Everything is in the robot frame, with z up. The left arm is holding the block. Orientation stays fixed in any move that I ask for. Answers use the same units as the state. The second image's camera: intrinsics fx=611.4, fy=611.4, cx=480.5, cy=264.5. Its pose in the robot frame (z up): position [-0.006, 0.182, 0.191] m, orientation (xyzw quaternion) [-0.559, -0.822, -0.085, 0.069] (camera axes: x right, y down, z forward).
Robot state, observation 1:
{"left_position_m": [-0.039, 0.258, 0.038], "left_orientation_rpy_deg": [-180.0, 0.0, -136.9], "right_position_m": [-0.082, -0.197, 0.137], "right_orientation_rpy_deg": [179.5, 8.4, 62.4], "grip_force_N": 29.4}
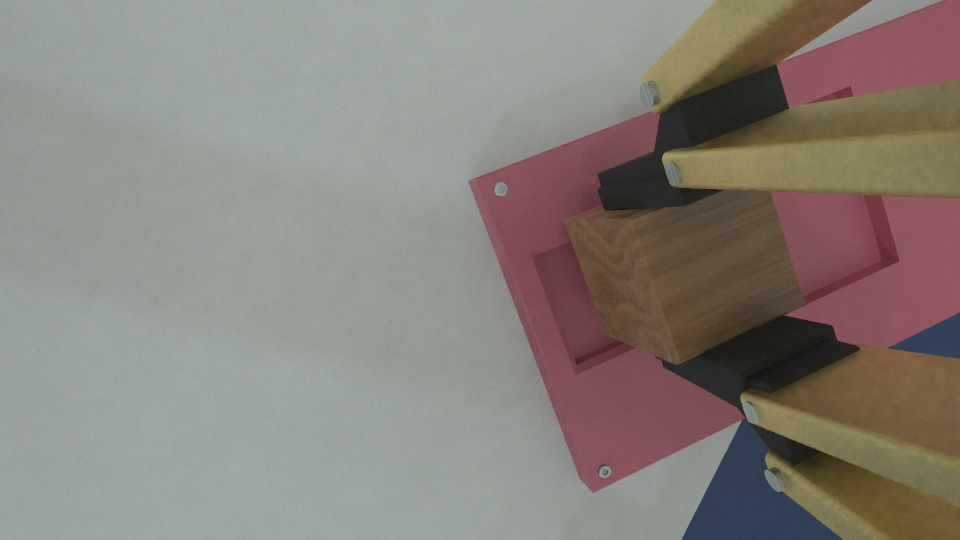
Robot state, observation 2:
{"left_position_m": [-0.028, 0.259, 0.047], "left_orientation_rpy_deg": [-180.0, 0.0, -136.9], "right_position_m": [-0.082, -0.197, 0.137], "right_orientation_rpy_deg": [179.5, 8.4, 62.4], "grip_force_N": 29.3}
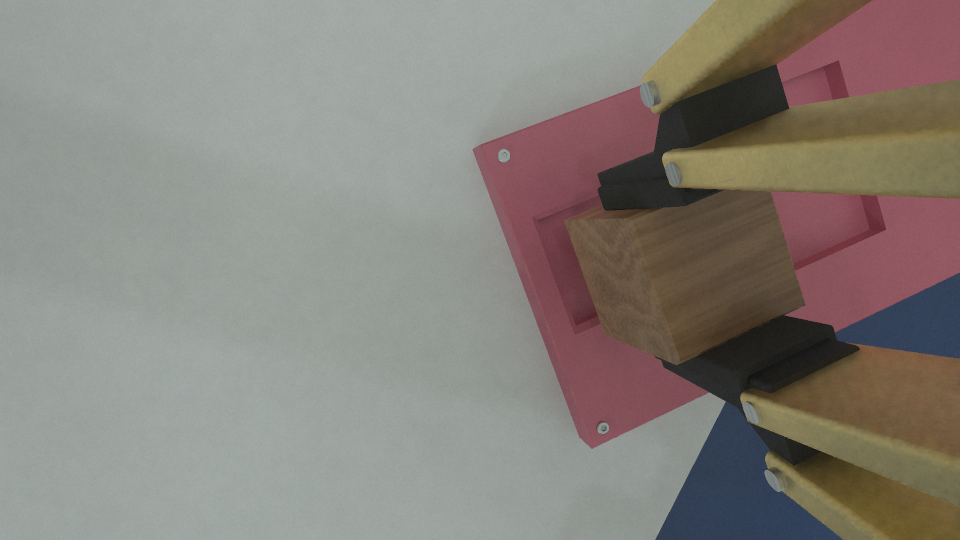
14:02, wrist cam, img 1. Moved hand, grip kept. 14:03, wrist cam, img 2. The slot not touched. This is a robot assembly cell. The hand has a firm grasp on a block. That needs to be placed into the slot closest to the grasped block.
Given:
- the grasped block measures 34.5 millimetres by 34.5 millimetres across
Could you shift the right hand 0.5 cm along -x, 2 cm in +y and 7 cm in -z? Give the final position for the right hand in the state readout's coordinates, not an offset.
[-0.087, -0.177, 0.067]

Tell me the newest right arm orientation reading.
[179.5, 8.4, 62.4]
